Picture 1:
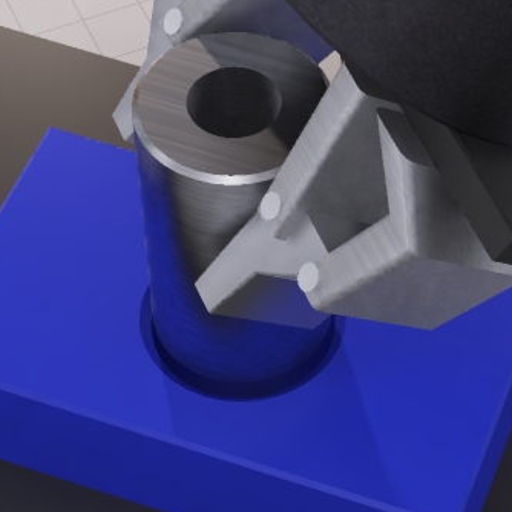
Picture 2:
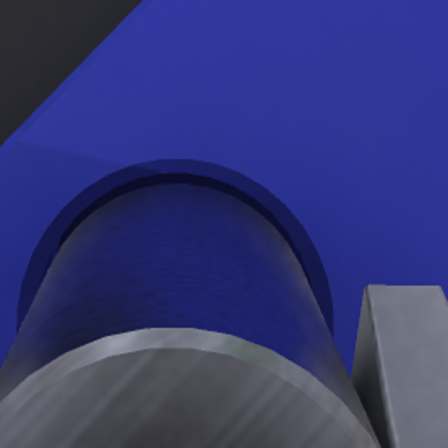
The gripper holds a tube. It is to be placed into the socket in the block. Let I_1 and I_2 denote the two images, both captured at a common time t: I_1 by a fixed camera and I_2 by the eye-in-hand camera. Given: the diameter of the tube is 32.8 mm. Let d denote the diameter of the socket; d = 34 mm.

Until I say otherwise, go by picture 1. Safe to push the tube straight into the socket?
Yes. It's lined up and straight, so guide it straight in.

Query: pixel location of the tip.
[242, 308]

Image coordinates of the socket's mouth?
[243, 315]

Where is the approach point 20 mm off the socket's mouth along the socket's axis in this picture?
[240, 249]

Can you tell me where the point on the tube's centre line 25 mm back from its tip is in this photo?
[239, 224]

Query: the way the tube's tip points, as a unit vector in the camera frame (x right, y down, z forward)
[-0.07, 0.59, 0.80]

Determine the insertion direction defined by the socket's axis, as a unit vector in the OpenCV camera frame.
[-0.07, 0.59, 0.80]

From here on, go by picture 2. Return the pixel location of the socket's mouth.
[175, 323]

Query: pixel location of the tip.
[175, 328]

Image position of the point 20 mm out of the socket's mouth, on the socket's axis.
[174, 383]

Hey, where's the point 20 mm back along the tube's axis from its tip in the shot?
[174, 391]

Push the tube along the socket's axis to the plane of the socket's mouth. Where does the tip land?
[175, 322]

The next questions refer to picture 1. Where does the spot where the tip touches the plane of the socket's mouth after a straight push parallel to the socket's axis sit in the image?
[242, 315]
